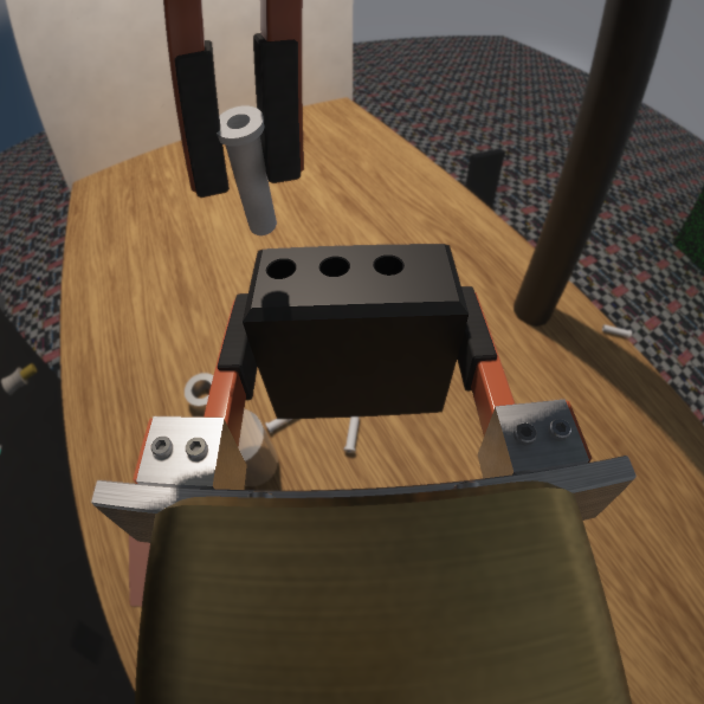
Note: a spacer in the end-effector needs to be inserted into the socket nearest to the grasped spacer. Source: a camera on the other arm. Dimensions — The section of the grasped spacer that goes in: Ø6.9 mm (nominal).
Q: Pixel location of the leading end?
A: [262, 224]

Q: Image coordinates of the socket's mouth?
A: [281, 268]

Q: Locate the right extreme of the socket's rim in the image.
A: [295, 265]

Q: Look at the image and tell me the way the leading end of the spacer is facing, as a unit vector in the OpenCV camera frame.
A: [-0.11, 0.39, 0.91]

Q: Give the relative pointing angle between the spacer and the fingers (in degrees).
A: 20°

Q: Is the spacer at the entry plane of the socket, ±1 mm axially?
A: no

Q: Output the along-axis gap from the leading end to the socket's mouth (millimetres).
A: 15.6 mm

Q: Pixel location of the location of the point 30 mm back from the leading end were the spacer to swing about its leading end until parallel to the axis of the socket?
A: [244, 108]

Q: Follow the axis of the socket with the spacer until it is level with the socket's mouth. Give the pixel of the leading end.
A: [272, 271]

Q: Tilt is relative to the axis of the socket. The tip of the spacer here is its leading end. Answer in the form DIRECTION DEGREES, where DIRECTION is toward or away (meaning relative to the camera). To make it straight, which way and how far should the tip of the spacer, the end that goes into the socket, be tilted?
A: toward 18

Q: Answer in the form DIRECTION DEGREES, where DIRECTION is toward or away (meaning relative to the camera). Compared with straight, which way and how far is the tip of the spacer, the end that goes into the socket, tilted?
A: away 18

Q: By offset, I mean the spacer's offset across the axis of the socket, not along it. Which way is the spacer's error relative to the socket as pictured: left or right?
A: Left

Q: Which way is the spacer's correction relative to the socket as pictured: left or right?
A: Right
